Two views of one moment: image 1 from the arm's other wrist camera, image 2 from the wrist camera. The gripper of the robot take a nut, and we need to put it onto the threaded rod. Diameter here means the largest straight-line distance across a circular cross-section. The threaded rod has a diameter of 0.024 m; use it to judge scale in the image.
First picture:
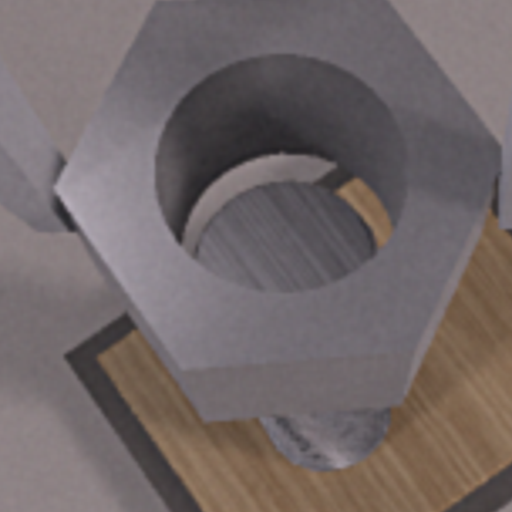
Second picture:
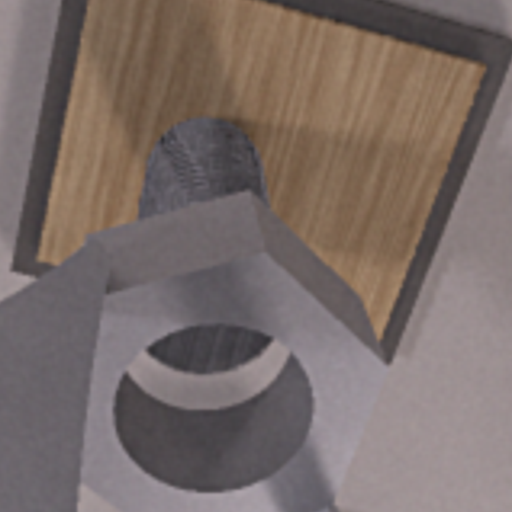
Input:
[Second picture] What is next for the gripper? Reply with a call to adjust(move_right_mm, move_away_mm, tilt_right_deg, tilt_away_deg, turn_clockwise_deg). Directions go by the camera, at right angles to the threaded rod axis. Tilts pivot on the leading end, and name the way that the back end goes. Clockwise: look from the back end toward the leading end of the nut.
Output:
adjust(-0.1, -1.6, -3, -3, 0)
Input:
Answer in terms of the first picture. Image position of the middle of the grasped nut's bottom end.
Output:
(289, 254)
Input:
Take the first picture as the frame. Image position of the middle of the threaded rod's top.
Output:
(284, 267)
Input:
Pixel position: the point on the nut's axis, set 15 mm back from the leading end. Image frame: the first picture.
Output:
(284, 195)
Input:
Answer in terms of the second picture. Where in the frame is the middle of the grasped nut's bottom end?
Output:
(205, 335)
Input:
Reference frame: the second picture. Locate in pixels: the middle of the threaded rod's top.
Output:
(204, 307)
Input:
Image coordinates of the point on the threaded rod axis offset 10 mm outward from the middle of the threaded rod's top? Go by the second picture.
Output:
(204, 336)
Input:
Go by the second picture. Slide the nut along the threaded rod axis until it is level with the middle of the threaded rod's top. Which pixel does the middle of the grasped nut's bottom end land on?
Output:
(205, 317)
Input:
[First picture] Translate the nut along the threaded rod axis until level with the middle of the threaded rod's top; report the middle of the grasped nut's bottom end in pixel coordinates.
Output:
(295, 274)
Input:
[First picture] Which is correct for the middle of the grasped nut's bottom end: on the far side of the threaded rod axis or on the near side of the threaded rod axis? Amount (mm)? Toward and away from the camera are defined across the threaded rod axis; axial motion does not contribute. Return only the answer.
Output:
1.3 mm to the near side
